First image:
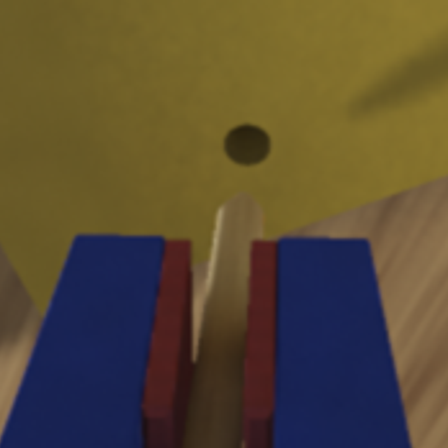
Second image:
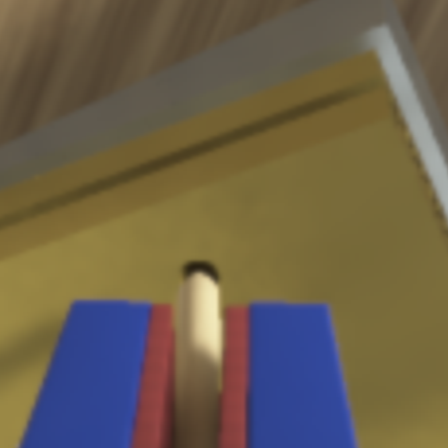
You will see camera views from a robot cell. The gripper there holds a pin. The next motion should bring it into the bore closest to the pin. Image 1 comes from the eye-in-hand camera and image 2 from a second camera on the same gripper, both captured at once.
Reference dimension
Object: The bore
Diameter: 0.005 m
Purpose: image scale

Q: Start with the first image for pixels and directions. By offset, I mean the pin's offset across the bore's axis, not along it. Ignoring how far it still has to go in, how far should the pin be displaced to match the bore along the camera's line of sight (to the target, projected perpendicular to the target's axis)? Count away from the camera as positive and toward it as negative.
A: -3.3 mm
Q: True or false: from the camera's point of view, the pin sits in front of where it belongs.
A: False
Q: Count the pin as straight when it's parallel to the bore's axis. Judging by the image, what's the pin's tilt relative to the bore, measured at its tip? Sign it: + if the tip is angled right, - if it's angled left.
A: 2°
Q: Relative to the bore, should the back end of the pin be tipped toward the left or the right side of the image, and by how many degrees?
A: Toward the right side, 2 degrees
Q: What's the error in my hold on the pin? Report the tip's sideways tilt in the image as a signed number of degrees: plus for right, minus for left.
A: 2°
